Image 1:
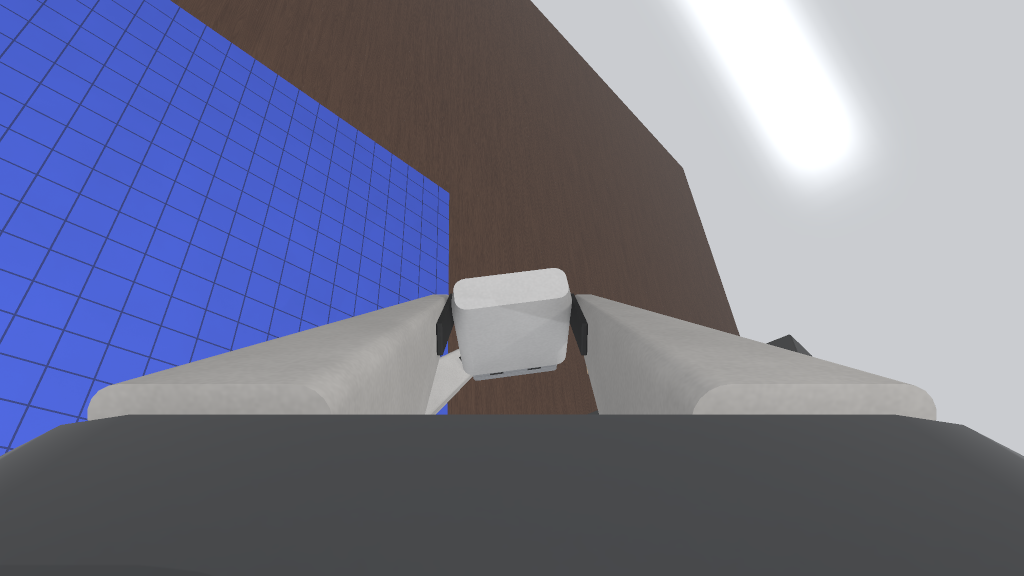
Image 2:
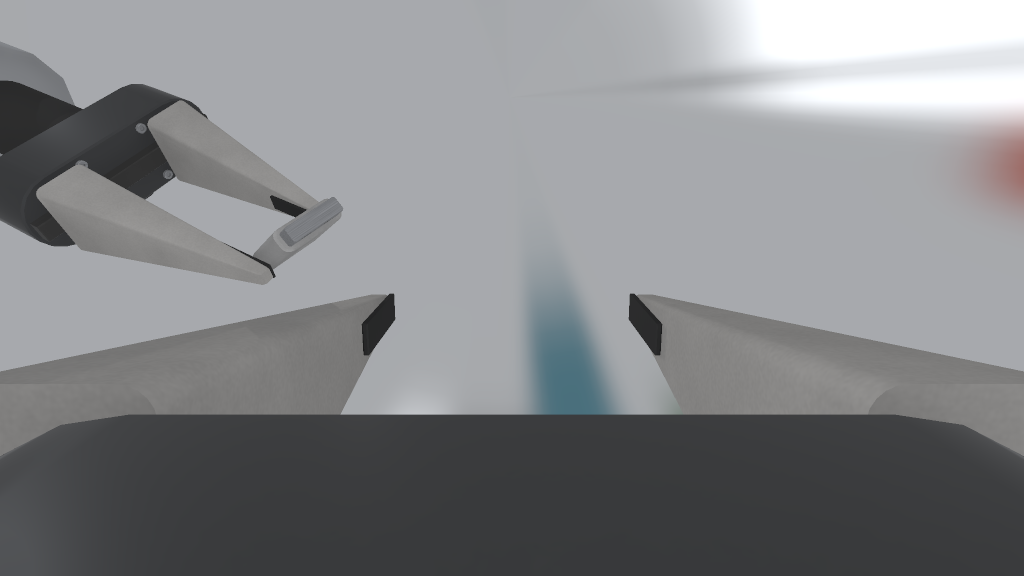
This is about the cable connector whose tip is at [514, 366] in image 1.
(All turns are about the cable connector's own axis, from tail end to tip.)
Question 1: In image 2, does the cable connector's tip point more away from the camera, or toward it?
Toward
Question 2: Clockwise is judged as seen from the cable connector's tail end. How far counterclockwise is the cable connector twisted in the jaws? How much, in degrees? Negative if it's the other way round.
7.8
